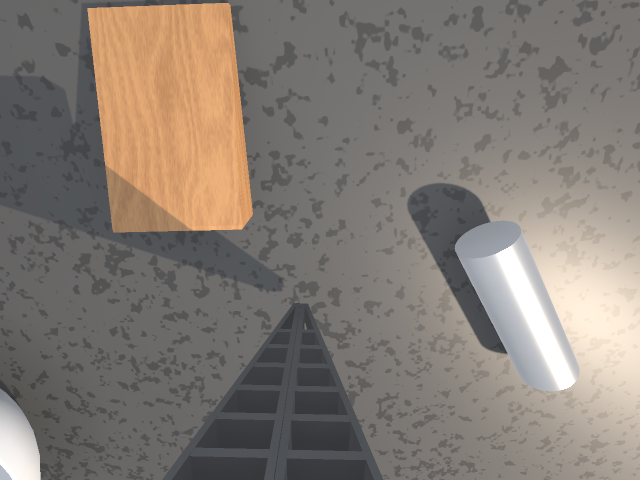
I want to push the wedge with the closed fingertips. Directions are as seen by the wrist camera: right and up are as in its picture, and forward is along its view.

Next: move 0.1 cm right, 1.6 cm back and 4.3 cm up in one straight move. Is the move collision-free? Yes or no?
Yes
